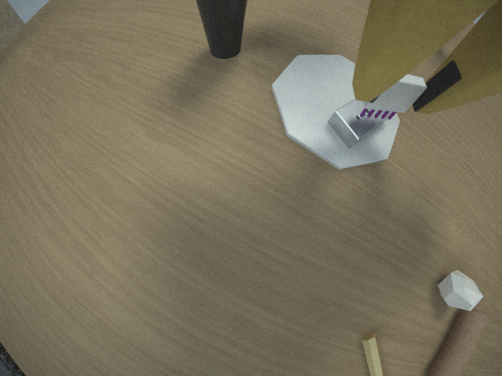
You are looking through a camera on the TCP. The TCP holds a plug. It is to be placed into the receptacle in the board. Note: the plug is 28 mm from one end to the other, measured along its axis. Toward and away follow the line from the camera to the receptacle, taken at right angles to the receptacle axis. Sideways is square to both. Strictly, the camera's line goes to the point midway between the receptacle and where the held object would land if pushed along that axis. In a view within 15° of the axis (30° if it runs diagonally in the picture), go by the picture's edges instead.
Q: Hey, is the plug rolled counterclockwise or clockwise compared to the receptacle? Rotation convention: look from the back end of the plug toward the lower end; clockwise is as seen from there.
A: clockwise
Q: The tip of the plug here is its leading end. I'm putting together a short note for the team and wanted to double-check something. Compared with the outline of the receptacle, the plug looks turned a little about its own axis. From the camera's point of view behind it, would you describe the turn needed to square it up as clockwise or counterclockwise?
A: Counterclockwise
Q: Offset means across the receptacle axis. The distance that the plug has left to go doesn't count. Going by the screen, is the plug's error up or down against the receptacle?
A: The error is down on the screen.
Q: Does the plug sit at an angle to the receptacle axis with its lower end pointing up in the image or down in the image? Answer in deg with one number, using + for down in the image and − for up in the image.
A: 5
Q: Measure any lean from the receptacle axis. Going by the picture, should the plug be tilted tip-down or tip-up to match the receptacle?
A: tip-up
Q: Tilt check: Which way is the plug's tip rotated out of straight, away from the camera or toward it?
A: The tip is rotated 6° away from the camera.
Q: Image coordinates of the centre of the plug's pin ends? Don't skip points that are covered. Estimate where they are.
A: (375, 117)
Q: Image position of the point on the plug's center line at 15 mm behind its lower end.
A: (390, 98)
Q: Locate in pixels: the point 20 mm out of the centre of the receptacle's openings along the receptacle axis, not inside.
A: (391, 84)
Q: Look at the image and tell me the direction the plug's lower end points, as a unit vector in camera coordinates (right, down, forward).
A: [0.08, 0.22, 0.97]
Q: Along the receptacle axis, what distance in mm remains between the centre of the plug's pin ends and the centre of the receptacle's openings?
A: 1.1 mm
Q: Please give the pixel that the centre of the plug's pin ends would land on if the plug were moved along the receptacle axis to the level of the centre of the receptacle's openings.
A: (374, 118)
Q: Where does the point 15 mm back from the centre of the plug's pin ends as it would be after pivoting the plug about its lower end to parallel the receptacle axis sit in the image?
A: (394, 98)
